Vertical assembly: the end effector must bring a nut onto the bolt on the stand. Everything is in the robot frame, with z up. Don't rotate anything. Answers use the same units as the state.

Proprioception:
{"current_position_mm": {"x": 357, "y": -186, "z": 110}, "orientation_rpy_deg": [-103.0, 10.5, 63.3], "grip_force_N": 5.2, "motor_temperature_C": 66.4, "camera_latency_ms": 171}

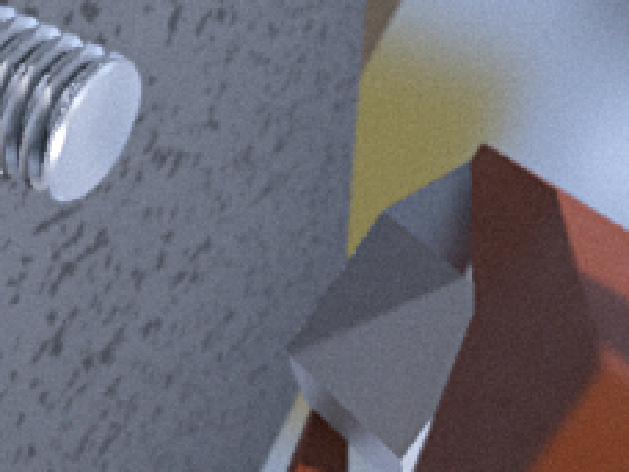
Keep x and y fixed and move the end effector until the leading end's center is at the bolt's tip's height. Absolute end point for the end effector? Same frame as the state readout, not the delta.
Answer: {"x": 357, "y": -186, "z": 62}
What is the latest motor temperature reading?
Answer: 66.4 C
